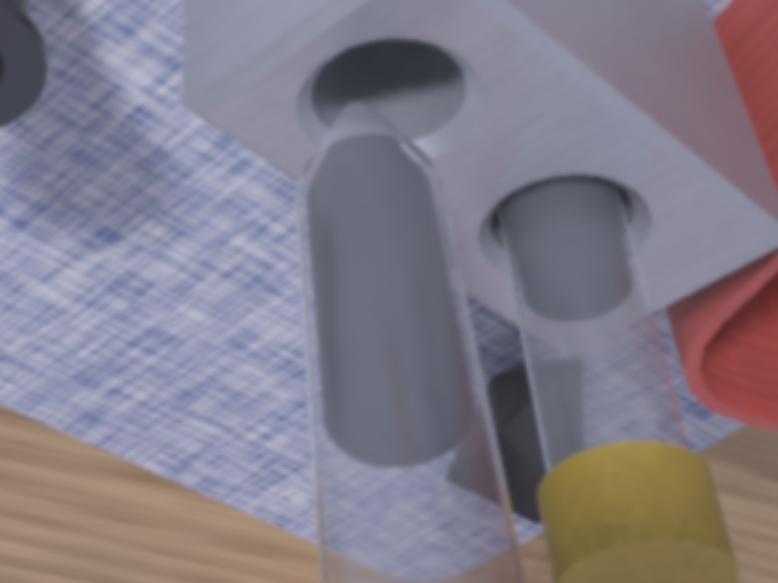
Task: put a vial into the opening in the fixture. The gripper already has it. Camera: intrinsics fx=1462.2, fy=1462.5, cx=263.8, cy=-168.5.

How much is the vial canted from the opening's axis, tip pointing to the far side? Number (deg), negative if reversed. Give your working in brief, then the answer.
If it were straight, the vial would be seen about 48° from end-on
It's seen about 36° from end-on
Its tail end leans 48 - 36 = 12° to the near side, so its tip points to the far side
=> 12

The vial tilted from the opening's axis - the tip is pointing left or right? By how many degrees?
1° left

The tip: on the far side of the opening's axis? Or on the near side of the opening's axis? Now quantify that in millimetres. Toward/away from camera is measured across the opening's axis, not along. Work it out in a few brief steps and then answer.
Tip at (357, 115), opening at (390, 105)
Gap along the axis ≈ 2.4 mm
Pushed straight in, it lands at (356, 101)
Its miss has a component of 7.0 px to the near side
Scale that way ≈ 5.33 px/mm
Offset = 7.0 / 5.33 = 1.3 mm
=> 1.3 mm to the near side

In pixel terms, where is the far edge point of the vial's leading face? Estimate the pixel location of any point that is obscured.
(359, 129)

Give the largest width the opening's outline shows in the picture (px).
157

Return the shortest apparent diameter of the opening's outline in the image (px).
106

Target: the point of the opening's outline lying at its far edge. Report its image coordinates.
(395, 156)

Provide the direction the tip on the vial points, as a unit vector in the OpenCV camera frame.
[-0.02, -0.41, 0.91]

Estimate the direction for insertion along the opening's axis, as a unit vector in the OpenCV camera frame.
[-0.03, -0.60, 0.80]

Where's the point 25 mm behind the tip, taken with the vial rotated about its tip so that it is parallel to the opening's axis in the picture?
(375, 284)
